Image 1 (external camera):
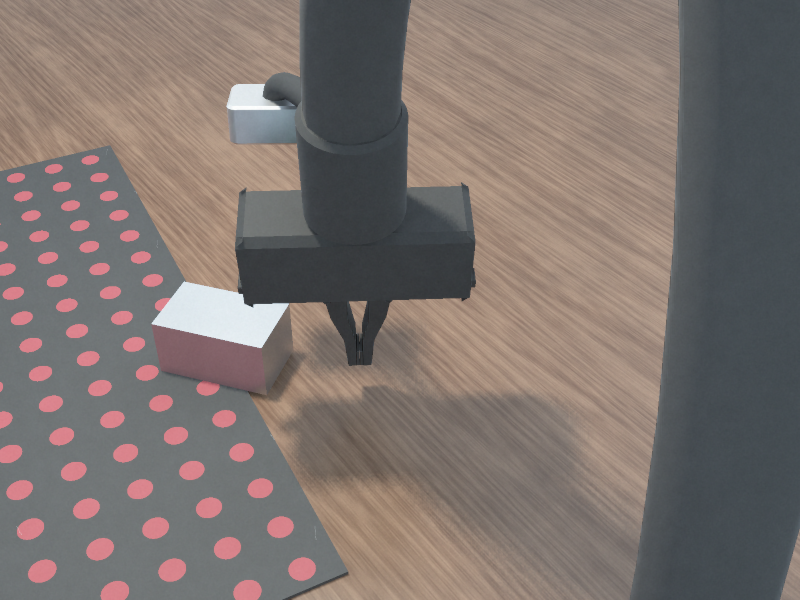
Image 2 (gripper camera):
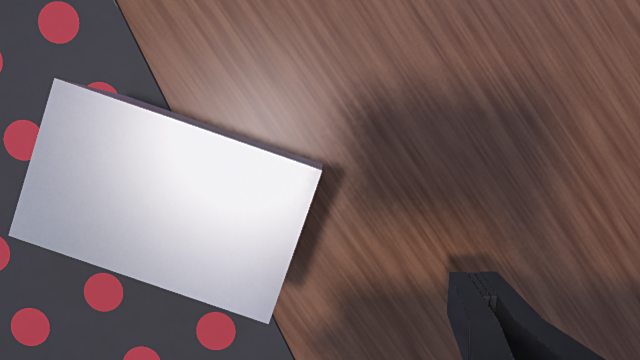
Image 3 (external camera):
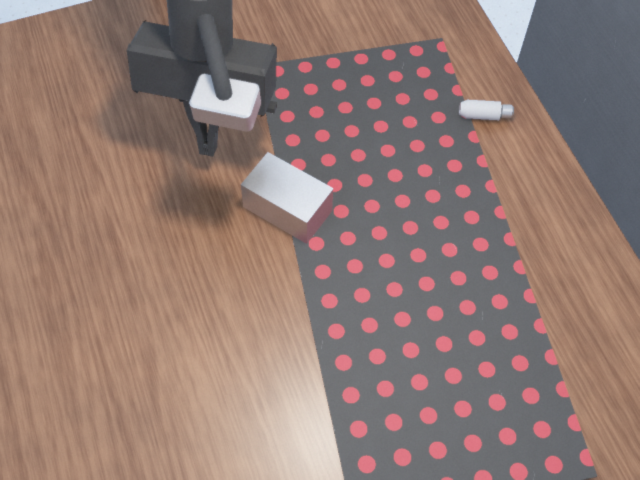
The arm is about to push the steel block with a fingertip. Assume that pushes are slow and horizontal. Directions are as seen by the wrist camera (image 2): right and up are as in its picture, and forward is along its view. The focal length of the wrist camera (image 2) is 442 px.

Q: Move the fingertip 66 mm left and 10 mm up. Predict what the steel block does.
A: It slides, and turns clockwise by about 10° (seen from above).

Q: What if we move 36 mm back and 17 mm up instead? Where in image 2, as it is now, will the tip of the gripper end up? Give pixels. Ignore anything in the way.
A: (526, 256)

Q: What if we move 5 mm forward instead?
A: (466, 289)

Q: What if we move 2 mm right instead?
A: (478, 293)

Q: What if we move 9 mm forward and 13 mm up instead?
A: (462, 245)
